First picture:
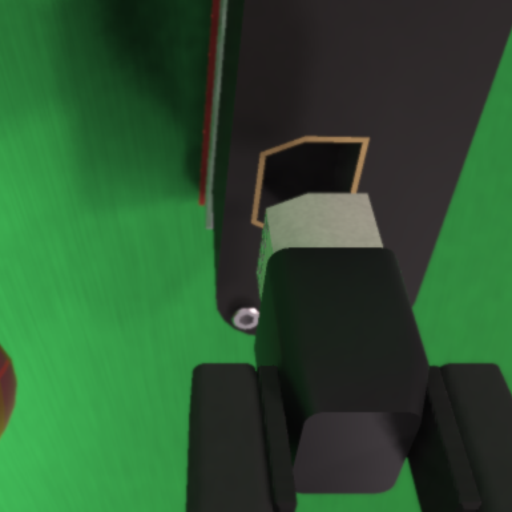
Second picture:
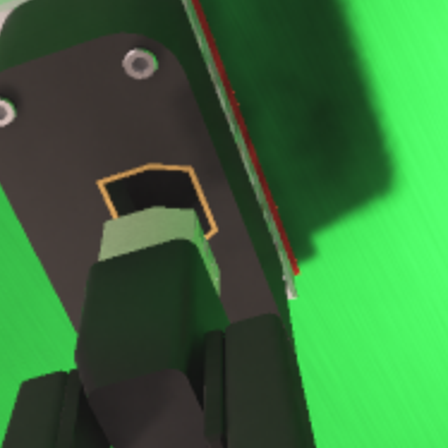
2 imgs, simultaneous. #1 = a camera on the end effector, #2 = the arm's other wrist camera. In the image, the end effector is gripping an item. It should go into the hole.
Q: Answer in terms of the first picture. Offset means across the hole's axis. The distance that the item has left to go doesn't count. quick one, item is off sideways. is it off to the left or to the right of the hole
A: to the left
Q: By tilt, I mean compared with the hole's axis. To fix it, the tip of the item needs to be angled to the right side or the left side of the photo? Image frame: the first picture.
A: It needs to be angled to the right side.
